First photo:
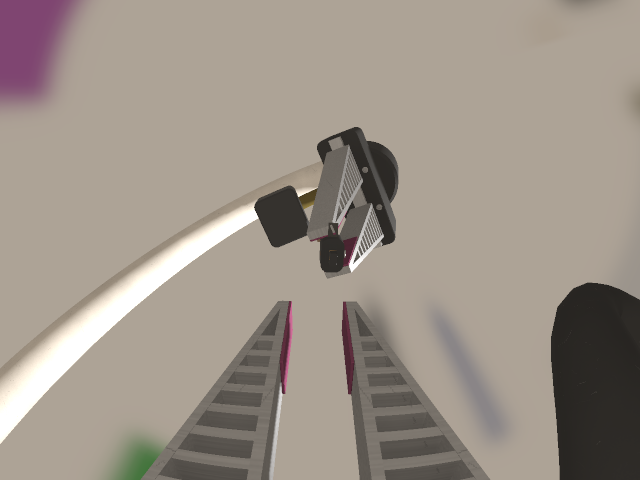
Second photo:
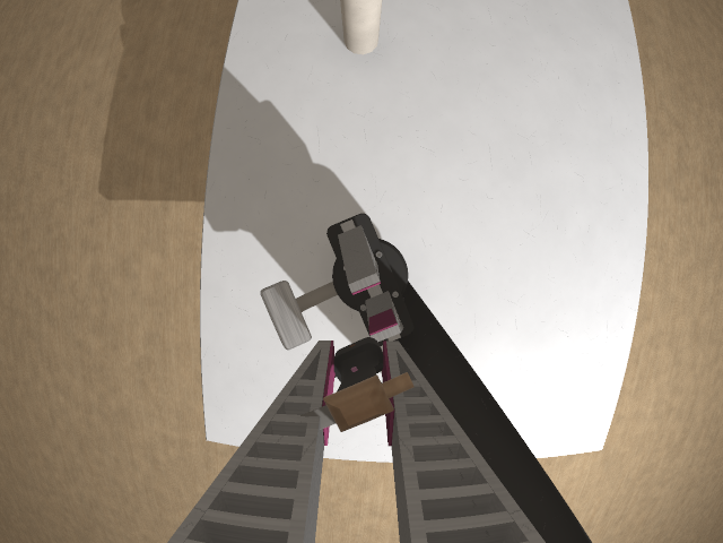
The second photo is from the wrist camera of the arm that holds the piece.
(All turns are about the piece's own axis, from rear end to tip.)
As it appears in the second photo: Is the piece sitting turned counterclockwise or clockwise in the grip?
counterclockwise
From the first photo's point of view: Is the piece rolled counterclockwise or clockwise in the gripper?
clockwise
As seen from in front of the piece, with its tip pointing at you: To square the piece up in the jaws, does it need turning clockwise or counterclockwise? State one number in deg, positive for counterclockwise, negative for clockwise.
25.1
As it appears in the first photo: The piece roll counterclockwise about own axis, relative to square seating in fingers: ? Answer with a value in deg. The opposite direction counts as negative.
-25.1
